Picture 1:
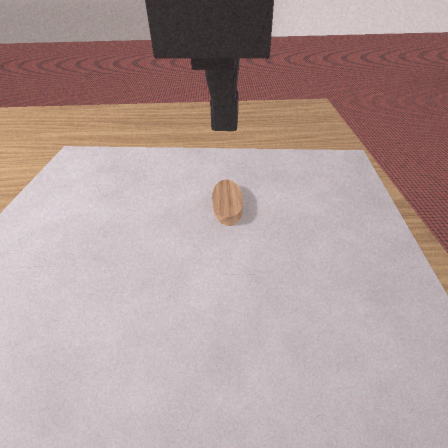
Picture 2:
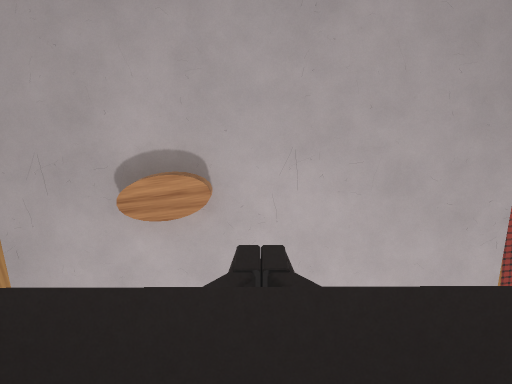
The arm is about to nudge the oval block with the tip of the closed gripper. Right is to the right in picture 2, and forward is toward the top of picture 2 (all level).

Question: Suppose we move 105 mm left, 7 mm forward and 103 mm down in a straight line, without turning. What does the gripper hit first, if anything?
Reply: Nothing
